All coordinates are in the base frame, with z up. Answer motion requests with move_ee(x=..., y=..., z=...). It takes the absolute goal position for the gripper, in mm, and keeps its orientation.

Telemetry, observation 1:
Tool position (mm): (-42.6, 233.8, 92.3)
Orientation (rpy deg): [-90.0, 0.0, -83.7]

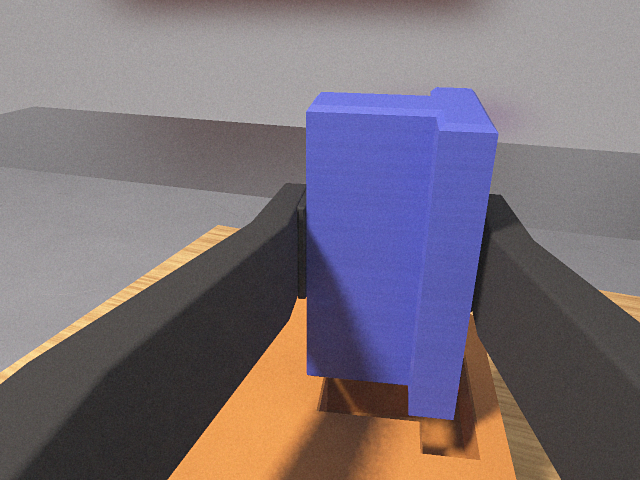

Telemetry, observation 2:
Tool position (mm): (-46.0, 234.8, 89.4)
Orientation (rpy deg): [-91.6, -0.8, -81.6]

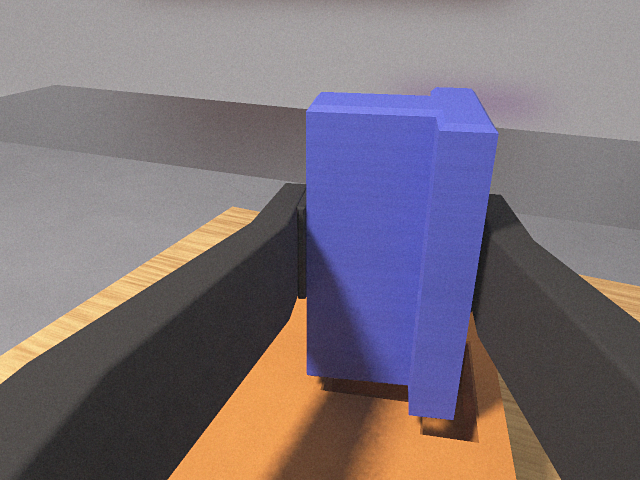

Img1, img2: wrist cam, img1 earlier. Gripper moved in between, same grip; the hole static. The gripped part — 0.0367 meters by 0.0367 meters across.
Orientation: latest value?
[-91.6, -0.8, -81.6]
